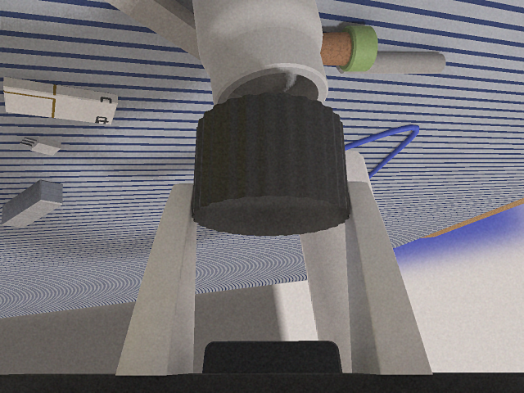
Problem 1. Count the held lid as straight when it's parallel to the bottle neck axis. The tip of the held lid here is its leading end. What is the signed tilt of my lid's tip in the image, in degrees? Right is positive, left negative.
9°
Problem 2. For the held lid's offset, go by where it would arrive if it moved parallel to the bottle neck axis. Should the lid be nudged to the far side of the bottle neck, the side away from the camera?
Yes
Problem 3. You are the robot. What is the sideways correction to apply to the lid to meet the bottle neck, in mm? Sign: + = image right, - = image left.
+2.3 mm
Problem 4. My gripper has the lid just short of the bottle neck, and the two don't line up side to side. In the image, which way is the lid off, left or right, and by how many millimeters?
Left, 2.3 mm
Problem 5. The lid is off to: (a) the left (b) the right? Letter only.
a
